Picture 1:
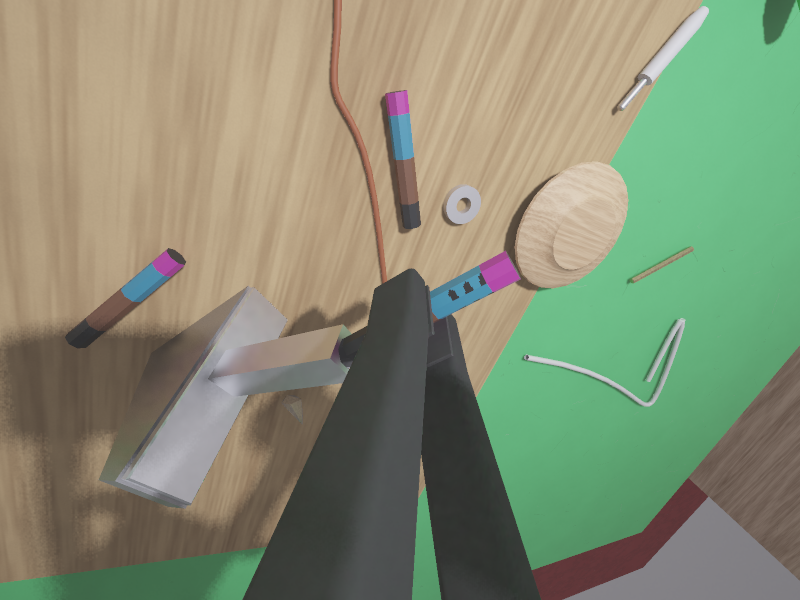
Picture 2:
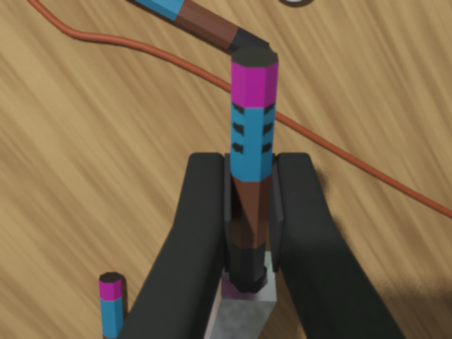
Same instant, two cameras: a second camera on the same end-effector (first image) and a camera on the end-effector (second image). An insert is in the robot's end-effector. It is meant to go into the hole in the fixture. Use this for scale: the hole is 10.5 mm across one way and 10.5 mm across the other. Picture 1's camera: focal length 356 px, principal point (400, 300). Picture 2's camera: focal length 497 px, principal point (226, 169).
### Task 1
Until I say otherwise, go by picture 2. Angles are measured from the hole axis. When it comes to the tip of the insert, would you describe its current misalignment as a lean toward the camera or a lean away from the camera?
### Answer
Toward

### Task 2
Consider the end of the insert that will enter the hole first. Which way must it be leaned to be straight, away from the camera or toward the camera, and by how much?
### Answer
Away from the camera, 11°

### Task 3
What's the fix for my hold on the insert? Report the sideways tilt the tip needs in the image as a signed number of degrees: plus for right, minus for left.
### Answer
-11°

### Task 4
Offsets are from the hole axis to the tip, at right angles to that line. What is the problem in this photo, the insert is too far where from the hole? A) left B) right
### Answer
A

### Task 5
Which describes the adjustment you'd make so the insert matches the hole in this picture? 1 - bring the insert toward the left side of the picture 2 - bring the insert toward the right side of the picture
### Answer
2

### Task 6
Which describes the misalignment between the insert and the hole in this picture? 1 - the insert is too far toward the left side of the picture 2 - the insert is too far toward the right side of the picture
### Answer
1
